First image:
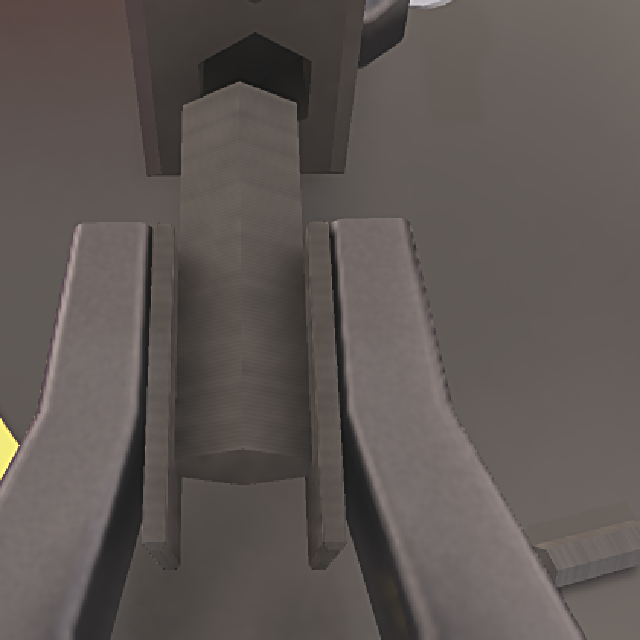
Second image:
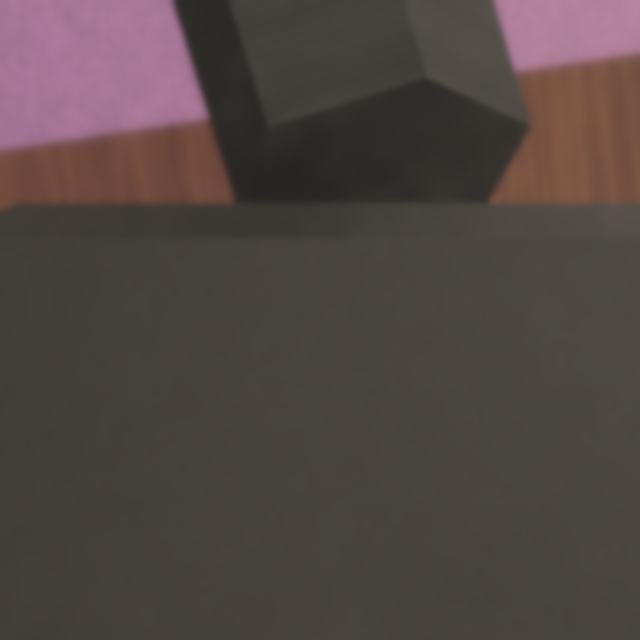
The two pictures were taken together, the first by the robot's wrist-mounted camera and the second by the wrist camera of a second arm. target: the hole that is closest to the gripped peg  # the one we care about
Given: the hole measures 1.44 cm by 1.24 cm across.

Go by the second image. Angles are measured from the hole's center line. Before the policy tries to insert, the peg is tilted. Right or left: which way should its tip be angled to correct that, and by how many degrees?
Left, 16 degrees
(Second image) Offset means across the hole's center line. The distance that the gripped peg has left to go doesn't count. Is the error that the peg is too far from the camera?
Yes
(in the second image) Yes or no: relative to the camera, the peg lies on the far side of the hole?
Yes
